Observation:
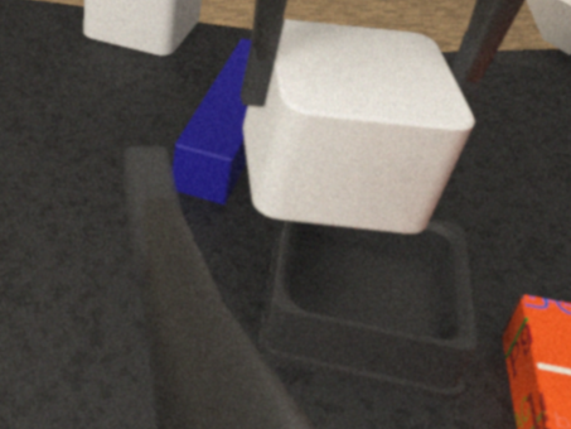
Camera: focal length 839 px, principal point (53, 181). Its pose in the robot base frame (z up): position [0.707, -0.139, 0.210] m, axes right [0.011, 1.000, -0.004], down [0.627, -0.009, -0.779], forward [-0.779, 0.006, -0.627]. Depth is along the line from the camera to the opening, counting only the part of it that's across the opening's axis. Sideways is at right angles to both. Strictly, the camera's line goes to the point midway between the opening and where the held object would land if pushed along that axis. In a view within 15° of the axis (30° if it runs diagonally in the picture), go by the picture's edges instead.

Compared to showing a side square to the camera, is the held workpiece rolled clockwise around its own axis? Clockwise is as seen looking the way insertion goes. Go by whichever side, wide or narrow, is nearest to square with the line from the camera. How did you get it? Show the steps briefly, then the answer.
Across its leading end, its midline runs from (249, 164) to (408, 181)
Square to the camera, that would run from (251, 149) to (410, 198)
So it's rolled about 19° counterclockwise
=> No
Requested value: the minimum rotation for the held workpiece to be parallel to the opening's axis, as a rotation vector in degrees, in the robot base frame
[4, -1, 0]
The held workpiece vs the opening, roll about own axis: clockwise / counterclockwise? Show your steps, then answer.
Across its leading end, its midline runs from (249, 164) to (408, 181)
Matched to the opening, that would run from (249, 155) to (410, 191)
So it's rolled about 11° counterclockwise
=> Counterclockwise
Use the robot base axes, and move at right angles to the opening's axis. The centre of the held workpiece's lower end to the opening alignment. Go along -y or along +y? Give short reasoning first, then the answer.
Move right ≈ 20.2 mm, along [0.44, 0.90, 0.00]
Move farther from the camera ≈ 3.7 mm, along [-0.90, 0.44, 0.00]
y: 20.2 × 0.9 + 3.7 × 0.44 = 19.8 mm
=> +y
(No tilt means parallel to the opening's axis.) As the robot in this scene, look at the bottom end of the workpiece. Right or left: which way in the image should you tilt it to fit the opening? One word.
right
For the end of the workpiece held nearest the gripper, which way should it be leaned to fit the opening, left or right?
left
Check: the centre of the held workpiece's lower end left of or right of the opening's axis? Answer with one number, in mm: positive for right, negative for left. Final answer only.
-20.2
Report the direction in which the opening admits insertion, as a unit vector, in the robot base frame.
[0.00, 0.00, -1.00]
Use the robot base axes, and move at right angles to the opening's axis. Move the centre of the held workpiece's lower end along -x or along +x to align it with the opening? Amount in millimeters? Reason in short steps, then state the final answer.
Move right ≈ 20.2 mm, along [0.44, 0.90, 0.00]
Move farther from the camera ≈ 3.7 mm, along [-0.90, 0.44, 0.00]
x: 20.2 × 0.44 + 3.7 × -0.9 = 5.6 mm
=> 5.6 mm +x
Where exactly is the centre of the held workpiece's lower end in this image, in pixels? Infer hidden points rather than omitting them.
(328, 172)
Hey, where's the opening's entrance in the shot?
(374, 264)
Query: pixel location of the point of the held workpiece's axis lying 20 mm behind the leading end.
(347, 118)
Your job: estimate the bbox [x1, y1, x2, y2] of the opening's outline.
[288, 201, 463, 340]
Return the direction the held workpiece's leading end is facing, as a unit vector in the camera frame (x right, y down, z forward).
[-0.06, 0.77, 0.64]
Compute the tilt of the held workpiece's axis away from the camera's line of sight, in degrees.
55
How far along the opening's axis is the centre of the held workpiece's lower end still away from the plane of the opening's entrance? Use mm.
33.0 mm
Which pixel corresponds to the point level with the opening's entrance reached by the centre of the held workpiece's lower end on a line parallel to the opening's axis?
(308, 253)
